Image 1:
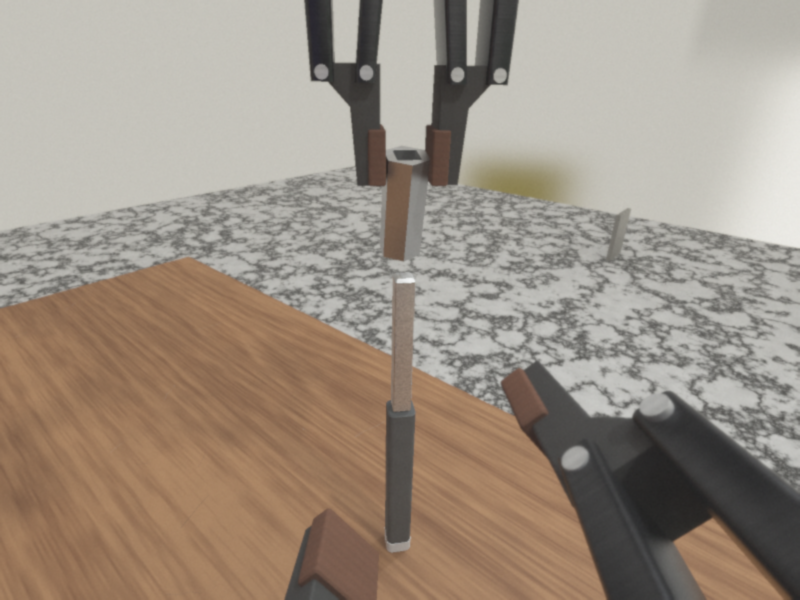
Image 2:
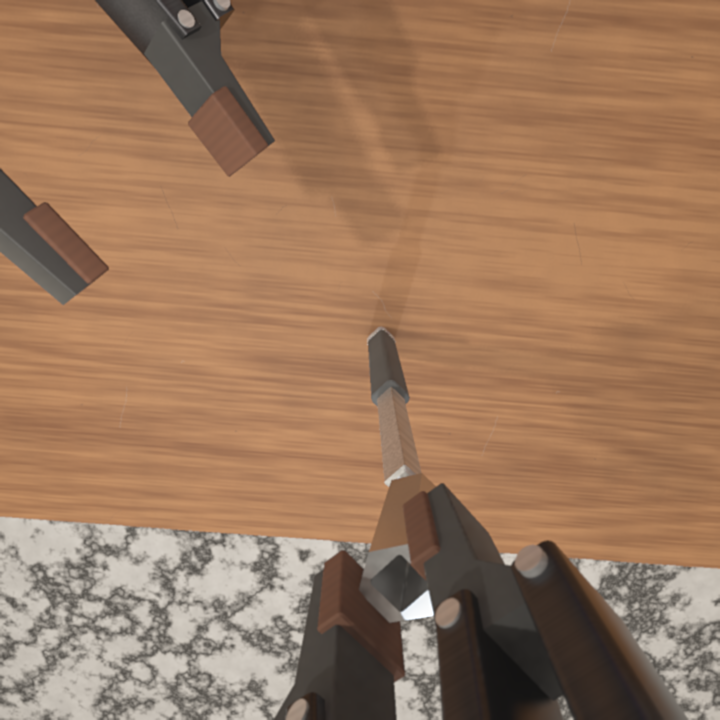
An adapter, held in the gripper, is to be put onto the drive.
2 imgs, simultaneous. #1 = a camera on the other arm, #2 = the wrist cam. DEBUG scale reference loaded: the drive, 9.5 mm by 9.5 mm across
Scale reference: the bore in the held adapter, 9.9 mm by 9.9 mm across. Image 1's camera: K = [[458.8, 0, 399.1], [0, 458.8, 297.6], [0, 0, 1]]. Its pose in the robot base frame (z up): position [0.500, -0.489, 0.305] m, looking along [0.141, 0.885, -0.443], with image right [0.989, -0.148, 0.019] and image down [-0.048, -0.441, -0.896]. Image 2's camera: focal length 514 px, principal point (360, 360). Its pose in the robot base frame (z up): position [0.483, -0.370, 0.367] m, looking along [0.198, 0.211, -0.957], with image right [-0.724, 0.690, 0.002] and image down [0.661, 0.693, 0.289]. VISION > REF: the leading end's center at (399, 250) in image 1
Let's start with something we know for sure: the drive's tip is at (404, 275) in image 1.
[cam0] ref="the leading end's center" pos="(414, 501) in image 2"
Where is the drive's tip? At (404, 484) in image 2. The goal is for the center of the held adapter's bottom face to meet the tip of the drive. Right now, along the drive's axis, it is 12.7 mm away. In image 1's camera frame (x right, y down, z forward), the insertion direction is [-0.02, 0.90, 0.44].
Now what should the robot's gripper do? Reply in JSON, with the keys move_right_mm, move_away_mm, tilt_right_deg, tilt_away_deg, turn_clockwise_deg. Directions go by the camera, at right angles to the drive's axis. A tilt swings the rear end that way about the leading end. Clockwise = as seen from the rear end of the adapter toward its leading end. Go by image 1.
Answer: {"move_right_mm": 2.4, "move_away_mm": 0.3, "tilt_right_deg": -3, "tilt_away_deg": 13, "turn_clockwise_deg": 3}
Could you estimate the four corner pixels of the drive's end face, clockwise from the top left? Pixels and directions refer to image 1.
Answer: (394, 272), (410, 272), (413, 278), (397, 279)
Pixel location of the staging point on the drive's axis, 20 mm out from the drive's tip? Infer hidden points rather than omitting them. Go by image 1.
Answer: (405, 234)
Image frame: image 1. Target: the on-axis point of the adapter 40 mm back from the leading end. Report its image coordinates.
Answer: (406, 165)
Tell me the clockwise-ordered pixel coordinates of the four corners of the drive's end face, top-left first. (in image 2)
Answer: (387, 484), (405, 469), (421, 484), (404, 499)
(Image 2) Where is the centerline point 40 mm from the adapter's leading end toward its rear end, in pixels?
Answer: (402, 572)
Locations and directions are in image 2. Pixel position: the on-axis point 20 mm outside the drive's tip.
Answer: (410, 520)
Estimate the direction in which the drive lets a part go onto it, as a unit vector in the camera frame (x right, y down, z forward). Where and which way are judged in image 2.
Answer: [0.00, -0.29, 0.96]
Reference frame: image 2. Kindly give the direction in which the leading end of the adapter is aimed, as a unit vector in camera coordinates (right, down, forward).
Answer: [0.17, -0.13, 0.98]
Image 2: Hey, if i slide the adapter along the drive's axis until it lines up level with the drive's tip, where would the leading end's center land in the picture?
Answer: (410, 480)
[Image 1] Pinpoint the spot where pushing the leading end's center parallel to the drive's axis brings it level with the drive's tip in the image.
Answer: (398, 275)
